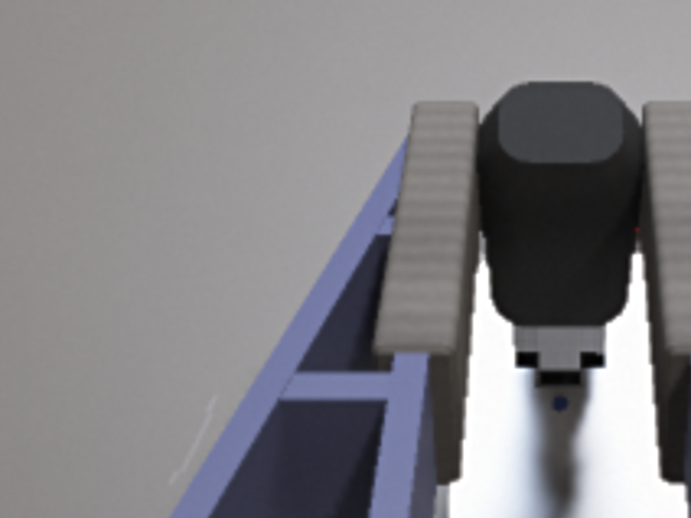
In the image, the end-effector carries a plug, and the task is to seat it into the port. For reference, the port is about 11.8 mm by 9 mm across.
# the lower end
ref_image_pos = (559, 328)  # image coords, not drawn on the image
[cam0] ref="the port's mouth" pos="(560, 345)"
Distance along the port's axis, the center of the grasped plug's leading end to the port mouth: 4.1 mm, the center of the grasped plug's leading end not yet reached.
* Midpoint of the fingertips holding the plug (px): (560, 162)
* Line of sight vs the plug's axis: 21.7 degrees
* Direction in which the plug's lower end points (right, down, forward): [0.00, 0.56, 0.83]
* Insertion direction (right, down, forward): [0.00, 0.72, 0.69]
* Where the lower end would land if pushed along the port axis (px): (559, 346)
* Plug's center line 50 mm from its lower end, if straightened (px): (559, 46)
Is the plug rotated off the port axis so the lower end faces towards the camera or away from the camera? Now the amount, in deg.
Away, 12.1 degrees
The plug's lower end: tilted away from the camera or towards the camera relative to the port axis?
Away
